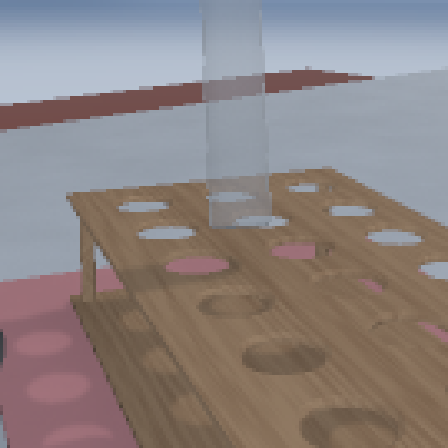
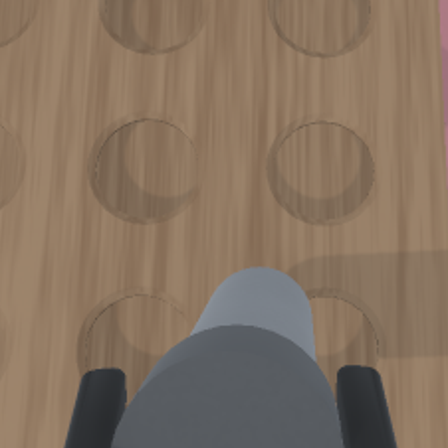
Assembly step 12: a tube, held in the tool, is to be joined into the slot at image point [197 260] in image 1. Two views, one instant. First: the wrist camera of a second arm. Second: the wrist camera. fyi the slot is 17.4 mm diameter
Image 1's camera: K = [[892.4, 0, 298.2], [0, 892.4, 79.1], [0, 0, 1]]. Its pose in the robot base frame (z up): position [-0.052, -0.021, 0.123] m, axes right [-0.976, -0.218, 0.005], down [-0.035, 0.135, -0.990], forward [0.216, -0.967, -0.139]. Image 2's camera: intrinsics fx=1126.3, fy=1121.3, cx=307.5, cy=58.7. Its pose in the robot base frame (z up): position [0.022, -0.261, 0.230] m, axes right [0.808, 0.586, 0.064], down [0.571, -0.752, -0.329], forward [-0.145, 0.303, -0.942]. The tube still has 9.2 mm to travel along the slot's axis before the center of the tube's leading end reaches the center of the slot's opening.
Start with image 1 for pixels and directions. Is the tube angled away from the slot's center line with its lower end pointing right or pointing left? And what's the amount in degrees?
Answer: right, 2°
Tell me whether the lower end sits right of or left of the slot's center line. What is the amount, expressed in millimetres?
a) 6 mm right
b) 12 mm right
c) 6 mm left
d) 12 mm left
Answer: b
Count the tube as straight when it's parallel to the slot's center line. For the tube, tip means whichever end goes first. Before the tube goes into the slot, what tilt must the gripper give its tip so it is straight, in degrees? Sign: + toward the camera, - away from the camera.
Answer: -15°
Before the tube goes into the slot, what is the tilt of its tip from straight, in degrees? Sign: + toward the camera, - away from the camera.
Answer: +15°
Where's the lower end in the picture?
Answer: (240, 226)
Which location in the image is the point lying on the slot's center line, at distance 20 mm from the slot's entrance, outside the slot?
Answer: (196, 188)
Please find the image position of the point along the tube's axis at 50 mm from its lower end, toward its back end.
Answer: (232, 42)
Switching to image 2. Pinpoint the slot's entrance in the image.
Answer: (325, 349)
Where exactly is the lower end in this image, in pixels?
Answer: (259, 319)
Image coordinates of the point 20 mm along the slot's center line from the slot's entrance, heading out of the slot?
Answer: (336, 337)
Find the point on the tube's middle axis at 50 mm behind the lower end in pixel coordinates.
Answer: (244, 388)
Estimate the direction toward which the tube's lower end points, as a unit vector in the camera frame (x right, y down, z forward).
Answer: [-0.01, 0.08, 1.00]
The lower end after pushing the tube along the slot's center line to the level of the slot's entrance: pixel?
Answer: (258, 325)
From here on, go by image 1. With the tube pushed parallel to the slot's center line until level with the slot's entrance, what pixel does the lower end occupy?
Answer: (240, 259)
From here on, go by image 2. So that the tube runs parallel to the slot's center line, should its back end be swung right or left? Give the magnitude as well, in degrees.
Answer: right, 3°
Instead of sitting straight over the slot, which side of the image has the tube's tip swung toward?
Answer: Right
